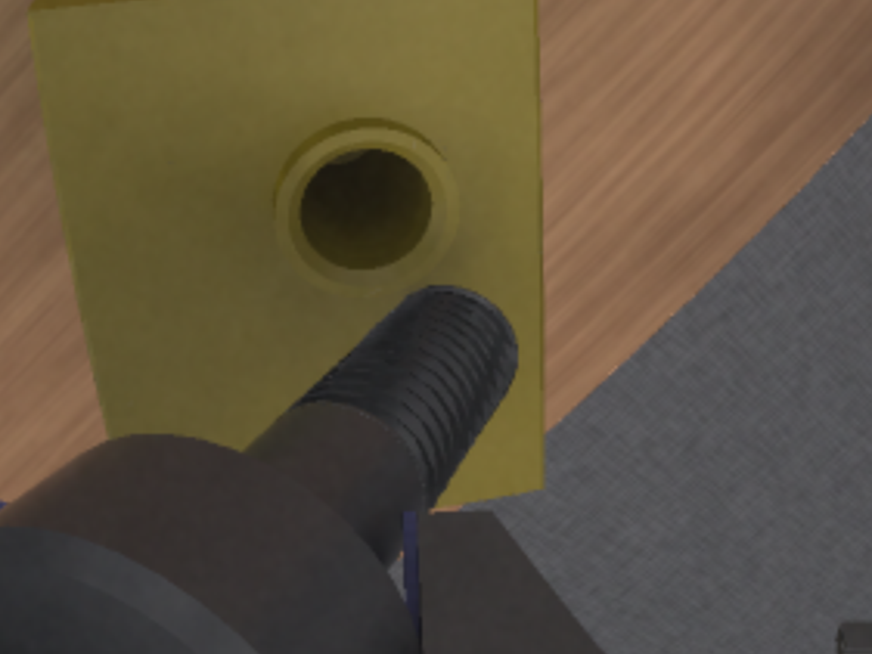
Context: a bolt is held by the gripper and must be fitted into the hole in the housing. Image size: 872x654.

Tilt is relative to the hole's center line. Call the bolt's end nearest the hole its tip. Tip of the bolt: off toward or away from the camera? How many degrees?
Away, 19°
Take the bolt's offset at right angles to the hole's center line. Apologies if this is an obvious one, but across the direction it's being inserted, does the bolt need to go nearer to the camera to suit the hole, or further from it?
nearer
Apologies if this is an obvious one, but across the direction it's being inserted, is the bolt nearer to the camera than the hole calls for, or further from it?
further
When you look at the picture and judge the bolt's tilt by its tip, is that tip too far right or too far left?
The tip is too far right.
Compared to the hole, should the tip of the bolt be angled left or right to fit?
Left.
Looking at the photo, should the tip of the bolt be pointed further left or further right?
It should be pointed further left.
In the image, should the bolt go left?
Yes
